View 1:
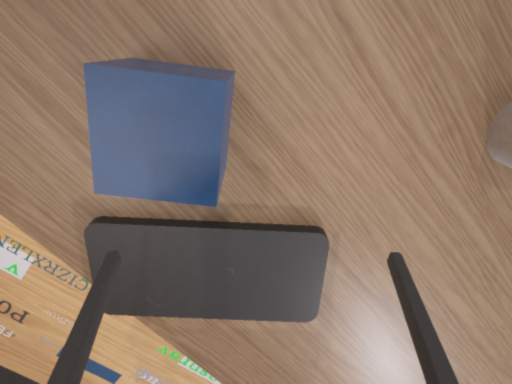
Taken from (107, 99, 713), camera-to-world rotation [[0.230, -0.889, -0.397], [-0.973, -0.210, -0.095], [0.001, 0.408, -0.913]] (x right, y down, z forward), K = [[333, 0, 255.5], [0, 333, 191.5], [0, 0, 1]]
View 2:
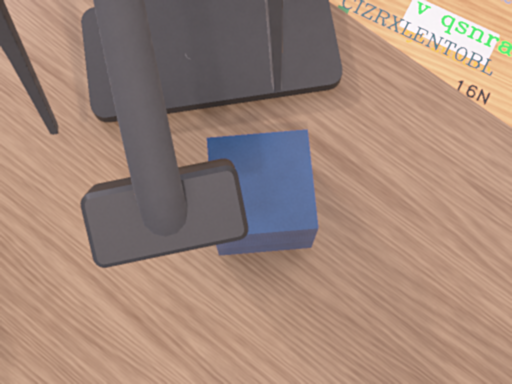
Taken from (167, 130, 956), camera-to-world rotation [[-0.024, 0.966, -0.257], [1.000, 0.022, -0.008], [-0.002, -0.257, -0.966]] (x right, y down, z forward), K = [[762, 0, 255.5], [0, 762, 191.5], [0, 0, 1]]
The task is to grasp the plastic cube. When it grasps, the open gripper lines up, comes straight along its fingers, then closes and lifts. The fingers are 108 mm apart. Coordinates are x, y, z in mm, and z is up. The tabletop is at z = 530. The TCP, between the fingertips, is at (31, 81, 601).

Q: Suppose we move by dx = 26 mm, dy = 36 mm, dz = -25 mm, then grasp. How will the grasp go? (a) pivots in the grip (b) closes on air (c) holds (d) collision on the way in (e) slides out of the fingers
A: c
